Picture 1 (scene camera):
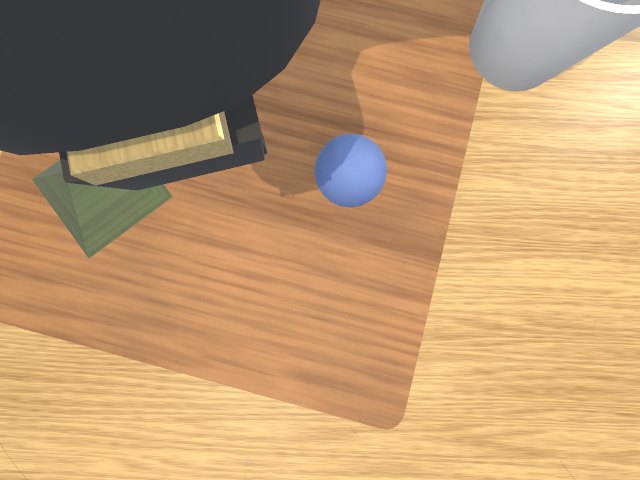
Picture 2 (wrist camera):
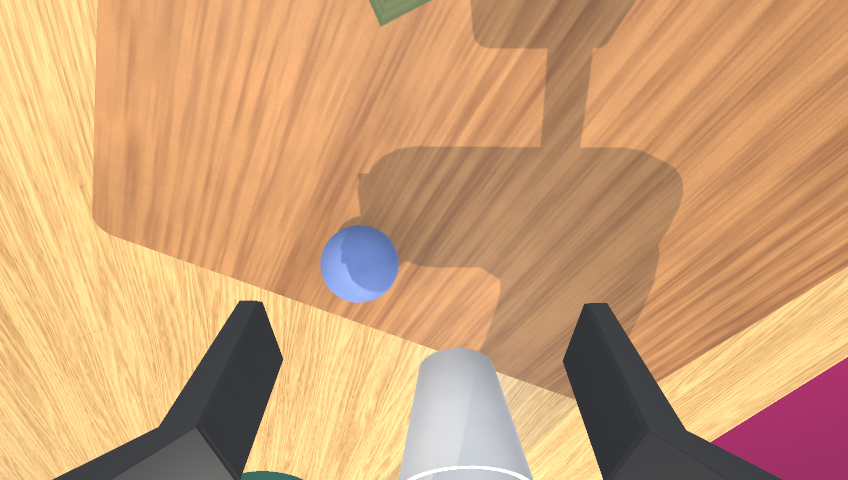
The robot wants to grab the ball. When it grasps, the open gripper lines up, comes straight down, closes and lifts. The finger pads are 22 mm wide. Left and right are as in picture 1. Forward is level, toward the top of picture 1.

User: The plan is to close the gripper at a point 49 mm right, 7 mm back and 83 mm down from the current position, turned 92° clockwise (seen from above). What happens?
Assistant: It's held firmly, and lifts cleanly.
